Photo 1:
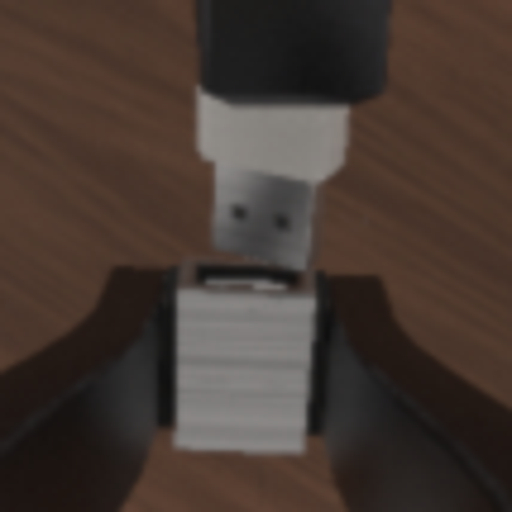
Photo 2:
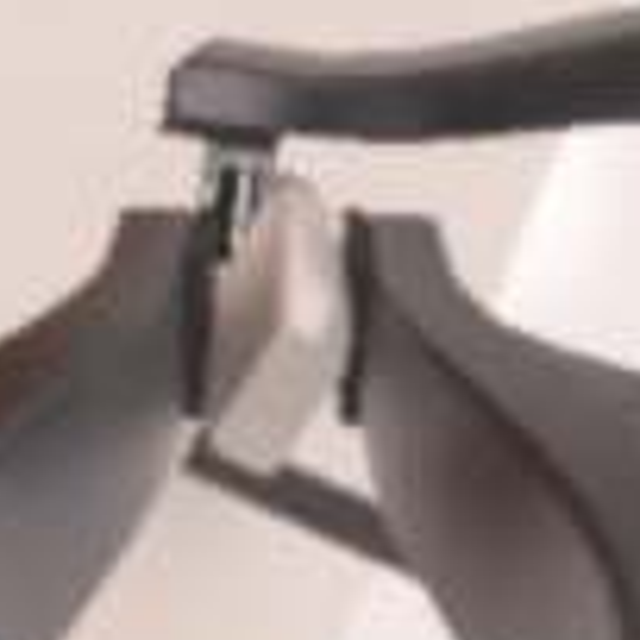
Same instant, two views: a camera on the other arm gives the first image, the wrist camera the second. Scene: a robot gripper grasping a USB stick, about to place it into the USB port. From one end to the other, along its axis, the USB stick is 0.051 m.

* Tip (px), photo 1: (266, 253)
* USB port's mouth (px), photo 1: (246, 275)
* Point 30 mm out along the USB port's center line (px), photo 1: (255, 41)
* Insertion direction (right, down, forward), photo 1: [-0.01, 0.90, 0.44]
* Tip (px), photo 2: (274, 218)
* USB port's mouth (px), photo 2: (233, 216)
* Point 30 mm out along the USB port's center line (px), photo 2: (222, 306)
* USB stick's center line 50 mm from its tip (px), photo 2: (277, 399)
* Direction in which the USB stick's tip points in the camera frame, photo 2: [0.06, -0.25, 0.97]
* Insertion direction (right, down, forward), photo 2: [0.08, -0.25, 0.97]
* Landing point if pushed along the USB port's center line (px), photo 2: (275, 203)
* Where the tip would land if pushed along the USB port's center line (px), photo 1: (264, 296)

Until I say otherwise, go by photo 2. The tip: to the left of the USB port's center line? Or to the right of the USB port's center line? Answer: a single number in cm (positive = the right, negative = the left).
+0.50

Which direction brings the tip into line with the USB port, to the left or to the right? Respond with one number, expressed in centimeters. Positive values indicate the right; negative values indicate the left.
-0.50

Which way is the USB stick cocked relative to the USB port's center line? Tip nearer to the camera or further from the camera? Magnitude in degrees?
0 deg

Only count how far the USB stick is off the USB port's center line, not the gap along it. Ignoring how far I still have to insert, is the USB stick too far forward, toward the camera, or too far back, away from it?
It's too far forward.

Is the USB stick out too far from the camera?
No

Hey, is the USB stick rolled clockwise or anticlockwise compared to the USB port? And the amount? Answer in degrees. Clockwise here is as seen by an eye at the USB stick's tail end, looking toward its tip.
Clockwise, 24 deg

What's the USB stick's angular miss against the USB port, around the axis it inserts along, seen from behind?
24 degrees clockwise

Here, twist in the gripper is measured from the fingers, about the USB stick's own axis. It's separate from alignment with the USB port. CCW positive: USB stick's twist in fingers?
-28°

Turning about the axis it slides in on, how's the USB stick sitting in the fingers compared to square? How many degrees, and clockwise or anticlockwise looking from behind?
28 degrees clockwise
